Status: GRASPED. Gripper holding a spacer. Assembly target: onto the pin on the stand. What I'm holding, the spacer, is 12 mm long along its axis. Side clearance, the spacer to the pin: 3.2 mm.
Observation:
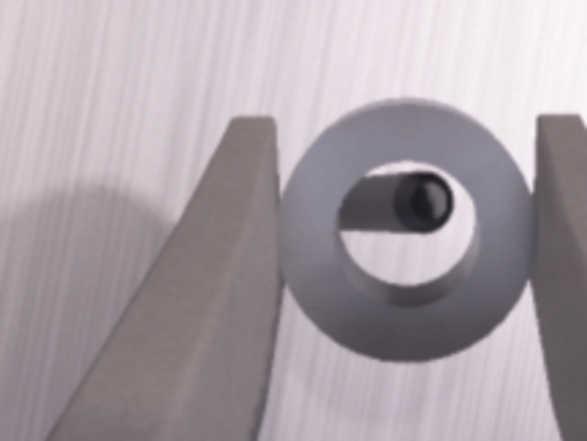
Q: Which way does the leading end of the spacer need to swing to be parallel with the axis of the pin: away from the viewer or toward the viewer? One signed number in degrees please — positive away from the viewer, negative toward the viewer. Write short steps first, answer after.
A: Leading end at [406, 218]
10 mm back along its center line: [406, 232]
If it were straight, that would be at [437, 218]
The difference has a component of 29.6 px toward the viewer
At about 10.41 px/mm, that's 29.6 / 10.41 = 2.8 mm
Its rear end leans asin(2.8 / 10) = 16° that way, so its leading end points away from the viewer
Final answer: -16
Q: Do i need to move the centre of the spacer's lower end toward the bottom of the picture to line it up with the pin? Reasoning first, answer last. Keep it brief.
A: Leading end at [406, 218], pin at [428, 202]
Gap along the axis ≈ 6.6 mm
Pushed straight on, it lands at [388, 217]
Its miss has a component of 15.2 px toward the bottom of the picture
Scale that way ≈ 9.71 px/mm
Offset = 15.2 / 9.71 = 1.6 mm
Final answer: No
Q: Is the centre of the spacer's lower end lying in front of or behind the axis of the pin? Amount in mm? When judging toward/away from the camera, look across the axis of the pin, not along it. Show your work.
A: Leading end at [406, 218], pin at [428, 202]
Gap along the axis ≈ 6.6 mm
Pushed straight on, it lands at [388, 217]
Its miss has a component of 40.4 px toward the viewer
Scale that way ≈ 9.28 px/mm
Offset = 40.4 / 9.28 = 4.4 mm
Final answer: 4.4 mm in front
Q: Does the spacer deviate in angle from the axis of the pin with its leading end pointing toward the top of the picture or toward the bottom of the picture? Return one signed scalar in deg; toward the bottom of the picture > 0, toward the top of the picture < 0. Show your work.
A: Leading end at [406, 218]
10 mm back along its center line: [406, 232]
If it were straight, that would be at [437, 218]
The difference has a component of 14.1 px toward the bottom of the picture
At about 10.92 px/mm, that's 14.1 / 10.92 = 1.3 mm
Its rear end leans asin(1.3 / 10) = 7° that way, so its leading end points toward the top of the picture
Final answer: -7
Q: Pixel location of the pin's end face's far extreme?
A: [446, 202]
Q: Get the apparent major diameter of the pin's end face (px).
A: 38
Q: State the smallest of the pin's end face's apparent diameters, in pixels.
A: 36
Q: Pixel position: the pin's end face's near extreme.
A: [410, 202]
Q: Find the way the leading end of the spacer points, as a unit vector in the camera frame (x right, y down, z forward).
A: [0.01, -0.16, 0.99]
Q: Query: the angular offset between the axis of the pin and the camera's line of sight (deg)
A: 18
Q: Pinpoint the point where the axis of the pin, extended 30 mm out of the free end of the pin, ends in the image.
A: [536, 199]
